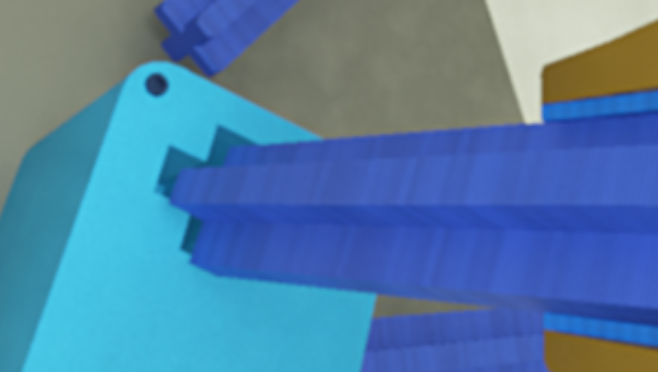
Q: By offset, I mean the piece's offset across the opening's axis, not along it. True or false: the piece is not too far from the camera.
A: True
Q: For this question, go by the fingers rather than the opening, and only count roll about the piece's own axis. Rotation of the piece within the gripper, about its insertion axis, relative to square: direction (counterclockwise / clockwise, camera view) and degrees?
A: clockwise, 22°
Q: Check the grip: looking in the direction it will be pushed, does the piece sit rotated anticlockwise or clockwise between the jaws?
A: It sits rotated clockwise between the jaws.
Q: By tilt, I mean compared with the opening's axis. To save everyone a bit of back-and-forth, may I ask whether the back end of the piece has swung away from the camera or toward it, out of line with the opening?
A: Away
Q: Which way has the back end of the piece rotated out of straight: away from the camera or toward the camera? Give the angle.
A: Away from the camera, 3°
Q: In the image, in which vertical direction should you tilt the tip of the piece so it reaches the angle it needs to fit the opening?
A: Down
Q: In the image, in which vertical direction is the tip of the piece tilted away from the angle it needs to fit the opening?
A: Up
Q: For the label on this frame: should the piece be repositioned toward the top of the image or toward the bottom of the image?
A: Top
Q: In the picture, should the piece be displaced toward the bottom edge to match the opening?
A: No
